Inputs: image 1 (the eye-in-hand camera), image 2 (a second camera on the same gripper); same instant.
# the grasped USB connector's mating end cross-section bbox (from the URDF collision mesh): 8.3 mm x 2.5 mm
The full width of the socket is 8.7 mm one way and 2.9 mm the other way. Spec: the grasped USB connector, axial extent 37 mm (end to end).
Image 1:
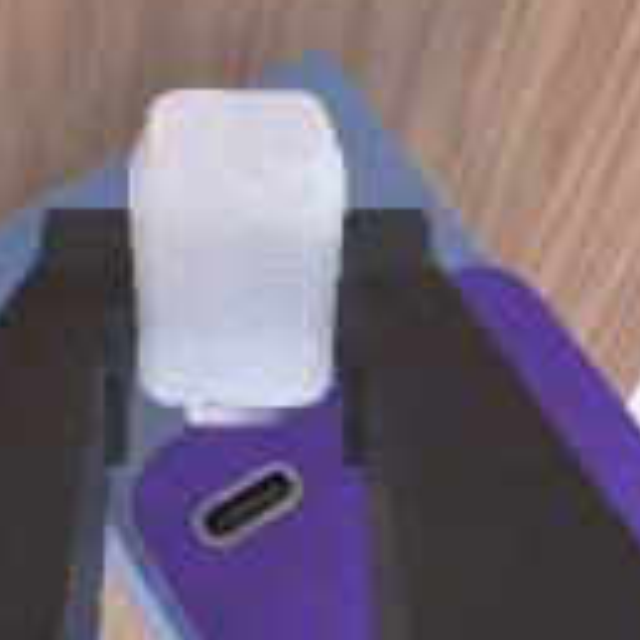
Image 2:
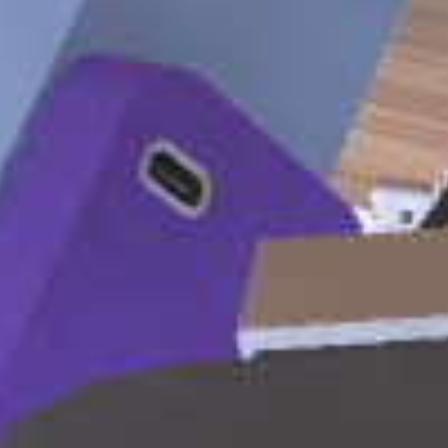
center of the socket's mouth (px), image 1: [248, 504]
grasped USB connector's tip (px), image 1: [235, 410]
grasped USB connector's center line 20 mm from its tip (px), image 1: [236, 270]
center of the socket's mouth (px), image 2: [176, 179]
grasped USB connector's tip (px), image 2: [379, 220]
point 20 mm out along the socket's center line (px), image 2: [363, 217]
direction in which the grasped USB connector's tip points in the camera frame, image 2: [-0.94, -0.10, 0.33]
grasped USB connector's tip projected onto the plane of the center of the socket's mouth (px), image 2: [177, 179]
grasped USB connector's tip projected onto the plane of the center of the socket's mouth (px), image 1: [249, 503]
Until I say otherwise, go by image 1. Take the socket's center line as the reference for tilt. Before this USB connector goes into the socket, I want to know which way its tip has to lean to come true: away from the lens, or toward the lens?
Away from the lens
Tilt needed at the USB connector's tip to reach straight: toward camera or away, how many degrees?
Away, 7°
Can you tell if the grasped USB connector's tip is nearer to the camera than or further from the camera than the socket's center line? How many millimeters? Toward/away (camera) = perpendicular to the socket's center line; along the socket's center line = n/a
0.1 mm further
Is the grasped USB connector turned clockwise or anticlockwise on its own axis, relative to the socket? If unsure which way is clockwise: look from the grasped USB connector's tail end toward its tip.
clockwise
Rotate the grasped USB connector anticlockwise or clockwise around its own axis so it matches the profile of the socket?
anticlockwise
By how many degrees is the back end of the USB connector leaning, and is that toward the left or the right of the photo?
4°, toward the right.
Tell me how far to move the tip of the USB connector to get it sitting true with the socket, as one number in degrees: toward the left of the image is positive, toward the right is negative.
-4°
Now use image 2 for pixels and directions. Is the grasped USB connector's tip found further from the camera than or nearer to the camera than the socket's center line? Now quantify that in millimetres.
0.1 mm further
